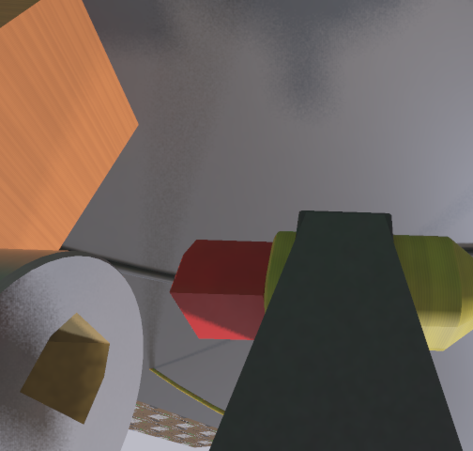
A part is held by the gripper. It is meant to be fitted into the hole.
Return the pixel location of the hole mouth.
(76, 366)

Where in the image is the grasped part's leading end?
(194, 286)

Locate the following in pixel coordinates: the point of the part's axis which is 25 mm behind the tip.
(317, 290)

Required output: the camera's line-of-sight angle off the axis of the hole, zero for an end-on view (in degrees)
57

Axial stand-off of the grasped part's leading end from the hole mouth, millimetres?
18.0 mm

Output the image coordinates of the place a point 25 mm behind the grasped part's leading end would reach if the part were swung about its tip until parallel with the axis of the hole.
(317, 290)

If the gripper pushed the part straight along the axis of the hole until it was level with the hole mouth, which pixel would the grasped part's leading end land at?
(105, 283)

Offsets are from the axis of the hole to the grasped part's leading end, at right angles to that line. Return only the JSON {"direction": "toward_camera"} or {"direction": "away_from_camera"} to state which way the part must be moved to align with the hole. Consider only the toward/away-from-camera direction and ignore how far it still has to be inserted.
{"direction": "toward_camera"}

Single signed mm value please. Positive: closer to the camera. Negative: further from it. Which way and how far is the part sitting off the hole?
-3.8

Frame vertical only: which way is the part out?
Toward the top

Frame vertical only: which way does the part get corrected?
Toward the bottom

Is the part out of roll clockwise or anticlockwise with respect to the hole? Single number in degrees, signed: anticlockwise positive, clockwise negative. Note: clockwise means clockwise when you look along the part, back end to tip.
0
